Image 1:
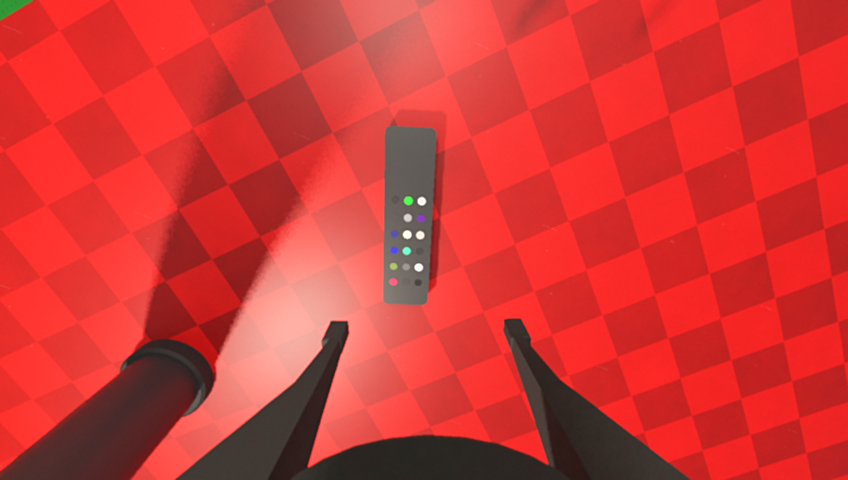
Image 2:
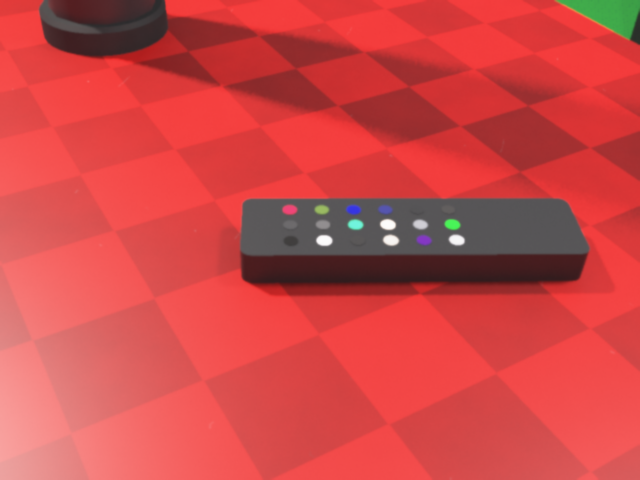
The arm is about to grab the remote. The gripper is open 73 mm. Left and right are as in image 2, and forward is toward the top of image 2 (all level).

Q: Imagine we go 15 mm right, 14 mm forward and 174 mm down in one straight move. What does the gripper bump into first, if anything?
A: Nothing
